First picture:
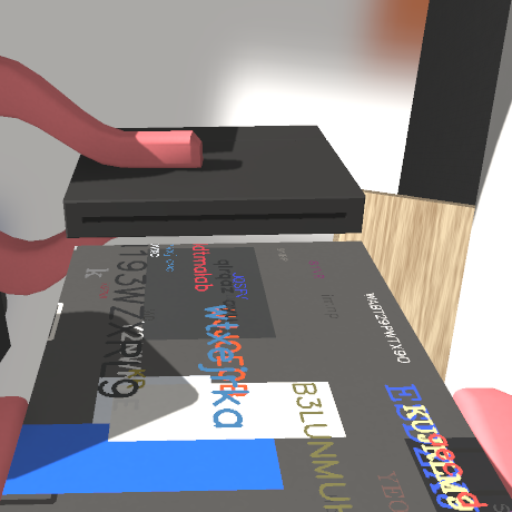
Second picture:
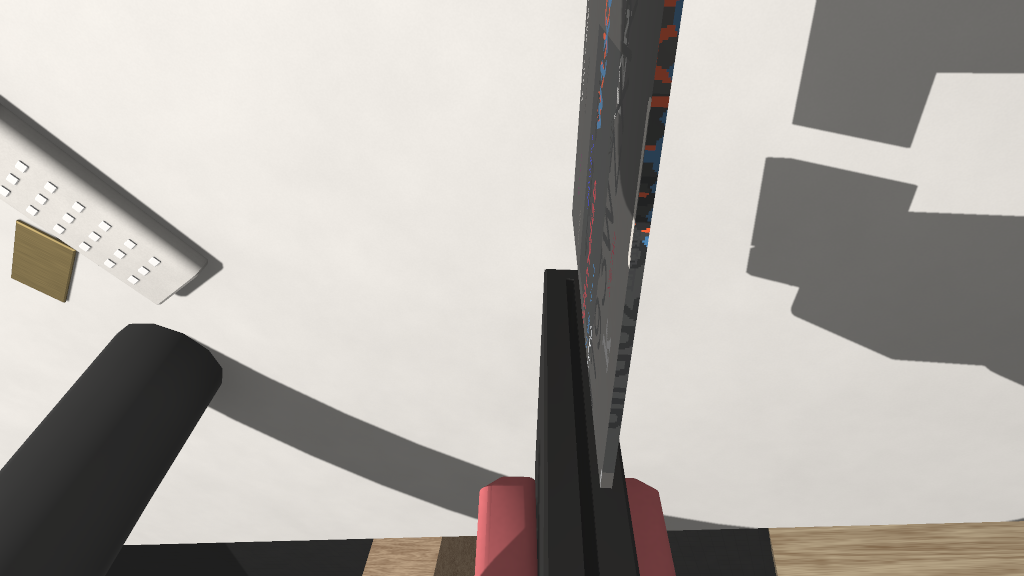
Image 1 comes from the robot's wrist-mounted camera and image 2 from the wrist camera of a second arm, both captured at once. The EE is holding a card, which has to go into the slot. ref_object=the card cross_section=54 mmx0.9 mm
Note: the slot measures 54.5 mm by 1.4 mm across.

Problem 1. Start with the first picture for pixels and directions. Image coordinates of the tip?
(218, 245)

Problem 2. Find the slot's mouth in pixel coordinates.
(214, 217)

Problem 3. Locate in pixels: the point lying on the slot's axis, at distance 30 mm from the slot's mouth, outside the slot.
(225, 298)

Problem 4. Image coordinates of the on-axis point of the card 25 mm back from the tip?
(229, 322)

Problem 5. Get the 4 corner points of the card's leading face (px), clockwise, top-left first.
(82, 245), (353, 240), (353, 244), (82, 249)

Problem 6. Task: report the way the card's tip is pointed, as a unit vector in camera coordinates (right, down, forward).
[-0.01, -0.40, 0.92]

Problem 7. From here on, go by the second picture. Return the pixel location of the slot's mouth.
(577, 382)

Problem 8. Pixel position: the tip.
(584, 305)

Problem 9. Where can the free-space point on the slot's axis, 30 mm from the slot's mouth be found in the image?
(598, 153)

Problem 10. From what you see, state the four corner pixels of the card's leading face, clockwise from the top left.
(572, 218), (577, 218), (609, 475), (598, 475)

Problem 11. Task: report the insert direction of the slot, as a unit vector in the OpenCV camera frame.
[-0.01, 0.86, 0.50]

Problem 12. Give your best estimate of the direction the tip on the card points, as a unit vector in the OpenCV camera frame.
[-0.01, 0.86, 0.50]

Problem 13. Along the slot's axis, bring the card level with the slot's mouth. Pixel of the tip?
(577, 382)

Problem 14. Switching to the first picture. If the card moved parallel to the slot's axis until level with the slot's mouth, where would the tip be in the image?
(214, 217)

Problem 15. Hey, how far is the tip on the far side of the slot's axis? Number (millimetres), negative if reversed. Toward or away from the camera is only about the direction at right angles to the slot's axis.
0.0
